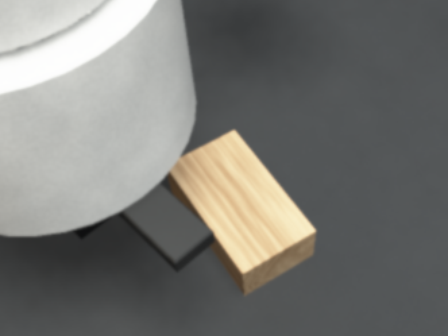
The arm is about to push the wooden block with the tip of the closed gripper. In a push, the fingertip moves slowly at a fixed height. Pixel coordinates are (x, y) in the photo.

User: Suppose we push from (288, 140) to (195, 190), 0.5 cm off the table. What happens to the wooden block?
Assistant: It slides, and turns counterclockwise by about 50° (seen from above).
